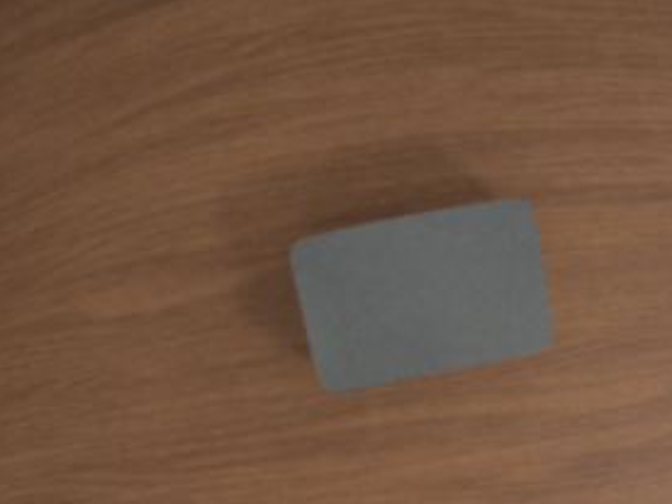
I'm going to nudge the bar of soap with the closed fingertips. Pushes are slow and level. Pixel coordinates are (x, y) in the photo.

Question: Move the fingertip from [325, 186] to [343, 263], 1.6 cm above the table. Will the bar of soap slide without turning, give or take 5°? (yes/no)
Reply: no
